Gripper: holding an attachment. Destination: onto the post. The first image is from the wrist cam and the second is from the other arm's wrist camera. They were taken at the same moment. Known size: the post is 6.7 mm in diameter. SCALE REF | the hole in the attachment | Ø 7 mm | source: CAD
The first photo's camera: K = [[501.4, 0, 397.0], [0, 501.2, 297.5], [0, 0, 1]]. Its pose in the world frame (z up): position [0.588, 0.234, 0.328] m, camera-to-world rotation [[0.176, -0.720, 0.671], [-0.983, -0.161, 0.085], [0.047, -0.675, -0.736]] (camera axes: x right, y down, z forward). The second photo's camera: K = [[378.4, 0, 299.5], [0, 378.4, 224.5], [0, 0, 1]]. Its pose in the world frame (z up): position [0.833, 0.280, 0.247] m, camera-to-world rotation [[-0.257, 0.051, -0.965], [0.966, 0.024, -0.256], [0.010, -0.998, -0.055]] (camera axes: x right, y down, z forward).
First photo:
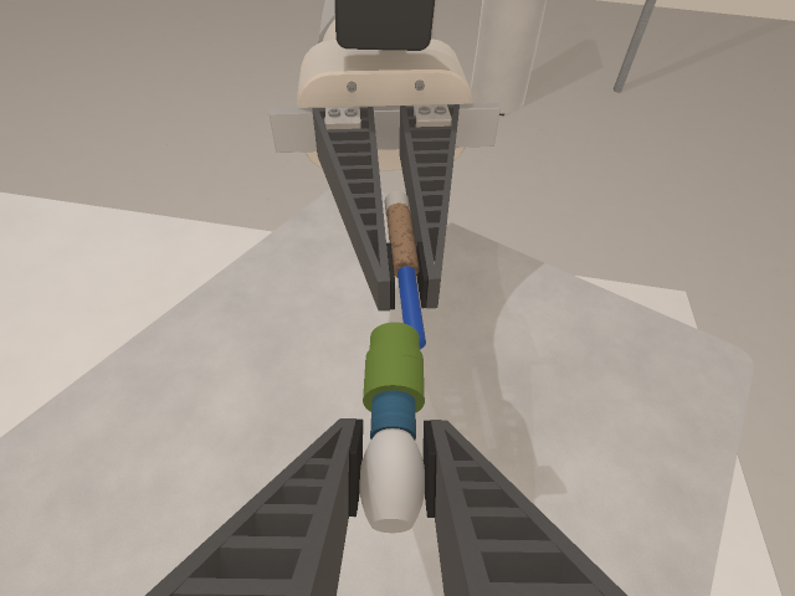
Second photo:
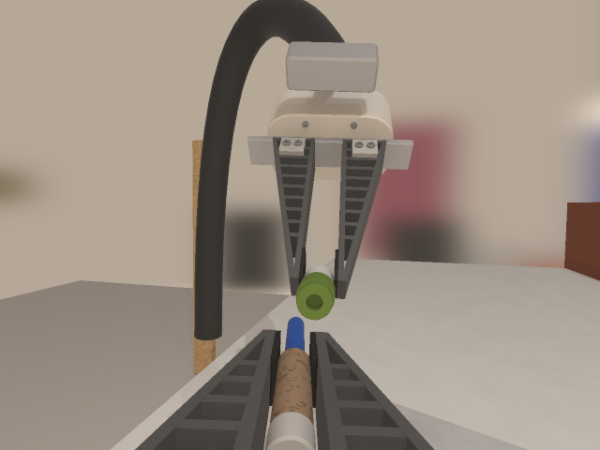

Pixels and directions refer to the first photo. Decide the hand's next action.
Swing the attachment's tail end 5.3° right, pivoting on its leading end. Shift the attachment 6.4 mm right and 9.2 mm farther from the camera. Then push it straight on.
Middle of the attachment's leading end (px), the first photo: (394, 337)
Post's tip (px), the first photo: (416, 346)
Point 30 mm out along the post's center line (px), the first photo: (427, 429)
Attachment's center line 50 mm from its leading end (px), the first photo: (392, 502)
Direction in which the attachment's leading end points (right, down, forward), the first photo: [0.01, -0.73, 0.68]
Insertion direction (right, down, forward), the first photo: [-0.08, -0.72, 0.69]
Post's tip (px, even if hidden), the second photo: (295, 324)
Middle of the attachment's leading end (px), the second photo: (314, 302)
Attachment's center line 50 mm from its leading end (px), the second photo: (319, 278)
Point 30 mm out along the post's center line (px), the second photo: (296, 303)
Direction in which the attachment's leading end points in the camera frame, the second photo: [-0.09, 0.06, -0.99]
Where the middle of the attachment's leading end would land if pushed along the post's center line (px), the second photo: (314, 304)
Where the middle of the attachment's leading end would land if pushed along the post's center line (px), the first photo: (394, 330)
